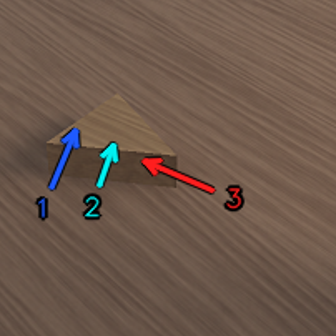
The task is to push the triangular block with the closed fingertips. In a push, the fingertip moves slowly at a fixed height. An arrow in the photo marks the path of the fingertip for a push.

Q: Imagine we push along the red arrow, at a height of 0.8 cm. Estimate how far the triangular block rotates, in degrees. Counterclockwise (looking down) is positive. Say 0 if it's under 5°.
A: 0
